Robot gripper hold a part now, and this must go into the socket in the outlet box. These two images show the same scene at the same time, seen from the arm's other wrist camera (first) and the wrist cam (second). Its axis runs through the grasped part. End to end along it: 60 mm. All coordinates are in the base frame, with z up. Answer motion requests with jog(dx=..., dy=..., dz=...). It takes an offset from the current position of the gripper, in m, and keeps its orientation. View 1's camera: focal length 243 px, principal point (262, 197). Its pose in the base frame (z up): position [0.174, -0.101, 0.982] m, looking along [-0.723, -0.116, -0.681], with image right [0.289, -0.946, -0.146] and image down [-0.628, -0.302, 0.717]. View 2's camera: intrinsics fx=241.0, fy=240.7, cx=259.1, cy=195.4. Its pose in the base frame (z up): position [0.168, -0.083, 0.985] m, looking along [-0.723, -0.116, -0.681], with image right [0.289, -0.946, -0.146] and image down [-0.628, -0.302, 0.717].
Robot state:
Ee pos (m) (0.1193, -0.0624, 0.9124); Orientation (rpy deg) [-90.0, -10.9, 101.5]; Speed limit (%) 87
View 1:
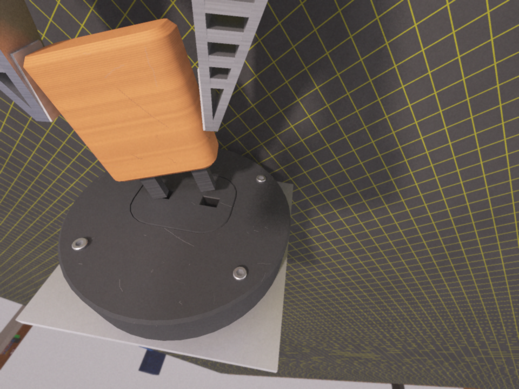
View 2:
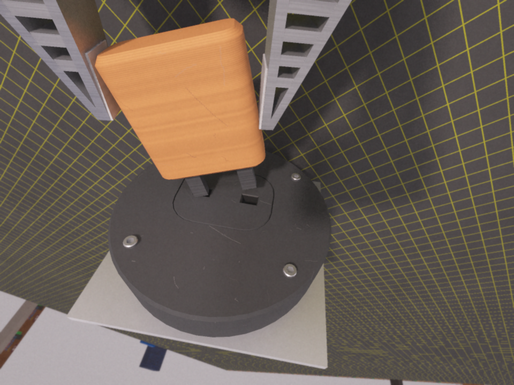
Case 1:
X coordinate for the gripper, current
0.1193
